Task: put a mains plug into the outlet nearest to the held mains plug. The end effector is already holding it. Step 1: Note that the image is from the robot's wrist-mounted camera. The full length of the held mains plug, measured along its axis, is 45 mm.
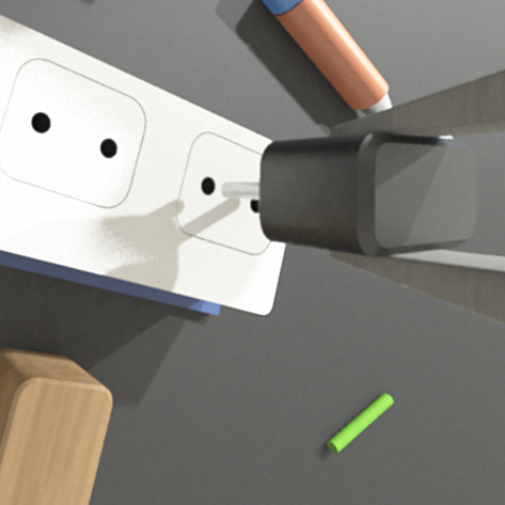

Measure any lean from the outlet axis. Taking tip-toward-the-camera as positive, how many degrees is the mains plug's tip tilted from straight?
2 degrees
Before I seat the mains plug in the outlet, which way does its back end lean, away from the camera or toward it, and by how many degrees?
Away from the camera, by 2 degrees.
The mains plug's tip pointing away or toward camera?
toward
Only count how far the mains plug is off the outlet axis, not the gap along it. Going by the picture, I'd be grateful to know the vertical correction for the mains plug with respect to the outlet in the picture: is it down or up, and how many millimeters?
Down, 1.8 mm
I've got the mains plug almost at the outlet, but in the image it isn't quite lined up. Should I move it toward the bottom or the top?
bottom
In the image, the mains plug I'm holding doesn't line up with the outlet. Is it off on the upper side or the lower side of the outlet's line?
upper
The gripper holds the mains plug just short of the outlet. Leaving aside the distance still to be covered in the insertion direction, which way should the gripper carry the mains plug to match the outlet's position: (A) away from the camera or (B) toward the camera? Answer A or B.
B
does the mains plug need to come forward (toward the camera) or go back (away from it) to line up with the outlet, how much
forward, 0.7 mm
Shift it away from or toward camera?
Toward
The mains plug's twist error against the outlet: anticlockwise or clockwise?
The twist error is anticlockwise.
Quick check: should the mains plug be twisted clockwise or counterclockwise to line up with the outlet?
clockwise
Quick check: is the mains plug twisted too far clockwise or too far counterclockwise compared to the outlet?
counterclockwise
